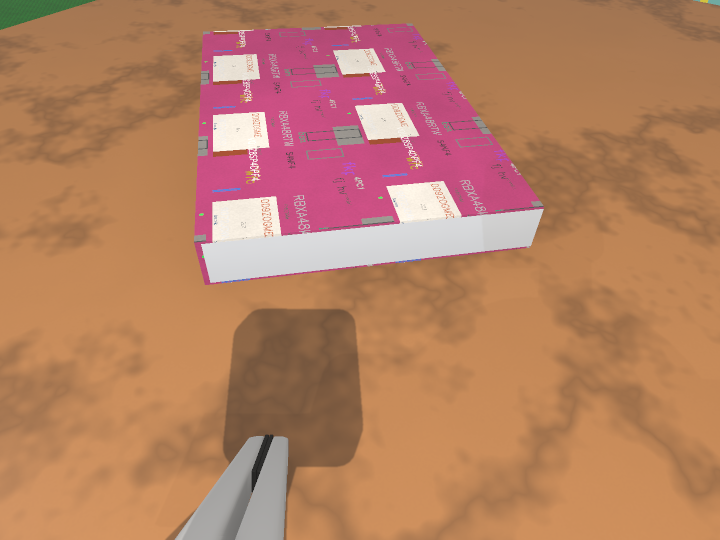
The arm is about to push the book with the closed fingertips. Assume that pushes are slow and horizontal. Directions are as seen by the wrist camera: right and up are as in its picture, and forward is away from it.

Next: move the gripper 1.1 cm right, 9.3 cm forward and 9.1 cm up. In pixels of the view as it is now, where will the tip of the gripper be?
(331, 165)

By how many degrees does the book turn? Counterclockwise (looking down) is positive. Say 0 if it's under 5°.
0
